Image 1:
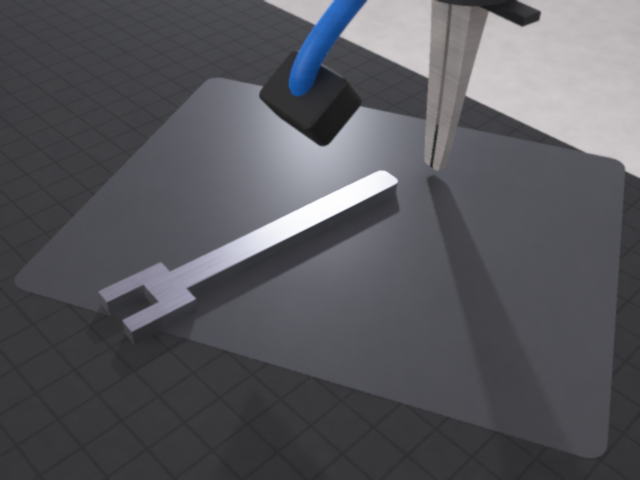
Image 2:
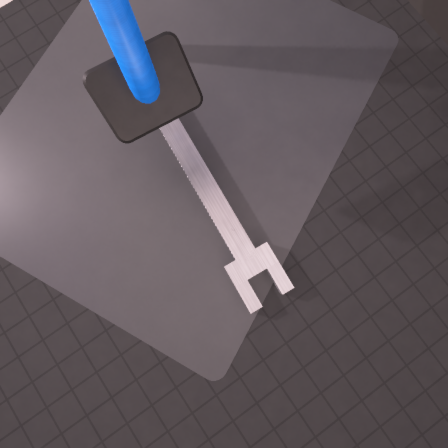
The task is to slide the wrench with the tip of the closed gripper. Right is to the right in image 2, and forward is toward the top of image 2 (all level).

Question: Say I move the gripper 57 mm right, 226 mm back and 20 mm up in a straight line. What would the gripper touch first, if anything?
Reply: The wrench
